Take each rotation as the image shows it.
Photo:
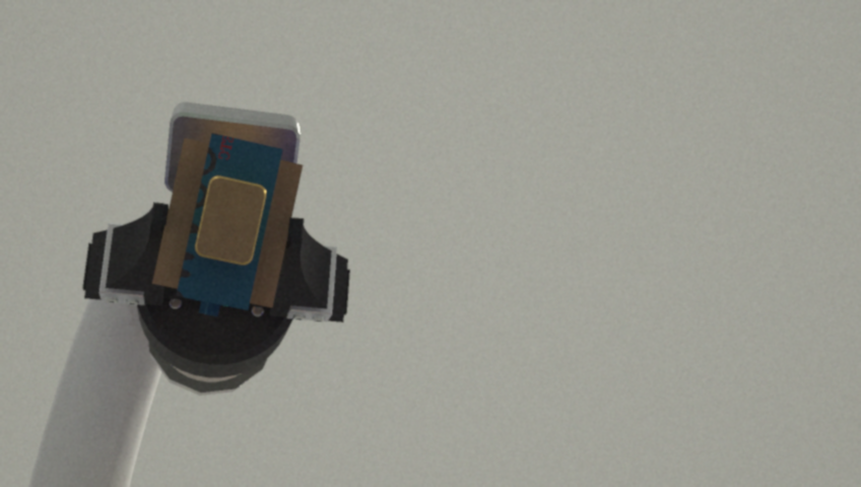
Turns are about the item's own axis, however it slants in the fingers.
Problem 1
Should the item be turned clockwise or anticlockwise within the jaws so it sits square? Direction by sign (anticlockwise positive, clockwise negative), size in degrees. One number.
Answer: 6

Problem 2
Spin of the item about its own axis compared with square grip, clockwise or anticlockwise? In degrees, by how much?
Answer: clockwise, 6°

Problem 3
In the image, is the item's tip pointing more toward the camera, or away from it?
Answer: toward
